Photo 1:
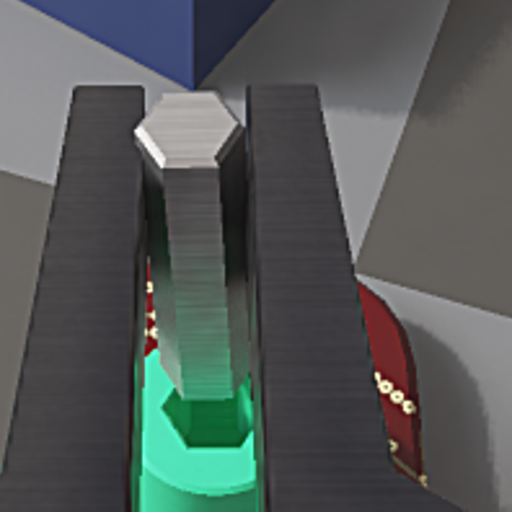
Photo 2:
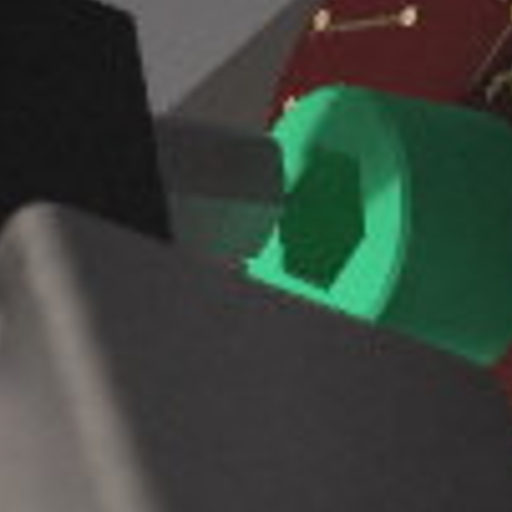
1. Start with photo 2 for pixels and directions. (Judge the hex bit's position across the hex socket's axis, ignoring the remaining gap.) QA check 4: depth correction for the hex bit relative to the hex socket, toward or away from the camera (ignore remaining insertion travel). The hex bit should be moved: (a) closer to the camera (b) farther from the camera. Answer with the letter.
a

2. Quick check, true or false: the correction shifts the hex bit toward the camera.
True

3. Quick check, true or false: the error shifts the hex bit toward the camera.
False

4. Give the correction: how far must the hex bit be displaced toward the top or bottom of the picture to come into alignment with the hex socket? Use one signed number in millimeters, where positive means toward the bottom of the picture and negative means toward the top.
+1 mm

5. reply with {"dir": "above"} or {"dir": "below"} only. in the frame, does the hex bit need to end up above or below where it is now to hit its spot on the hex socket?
{"dir": "below"}

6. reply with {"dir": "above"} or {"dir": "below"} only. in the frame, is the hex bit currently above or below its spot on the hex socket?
{"dir": "above"}
